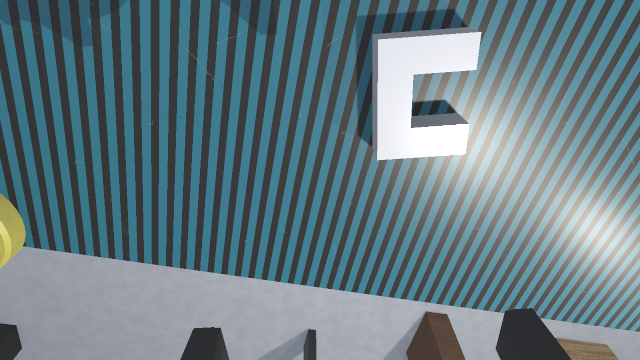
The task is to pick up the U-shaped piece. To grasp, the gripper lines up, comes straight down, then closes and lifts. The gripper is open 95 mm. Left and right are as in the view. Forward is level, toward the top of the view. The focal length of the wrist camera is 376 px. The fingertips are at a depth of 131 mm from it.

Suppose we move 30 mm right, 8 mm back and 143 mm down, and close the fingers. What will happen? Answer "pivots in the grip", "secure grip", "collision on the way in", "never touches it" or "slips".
never touches it

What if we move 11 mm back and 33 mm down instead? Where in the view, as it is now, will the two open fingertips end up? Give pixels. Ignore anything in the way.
[244, 297] and [460, 284]

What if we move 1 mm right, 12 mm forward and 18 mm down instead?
[234, 282] and [487, 267]

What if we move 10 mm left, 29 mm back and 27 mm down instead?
[222, 337] and [435, 324]
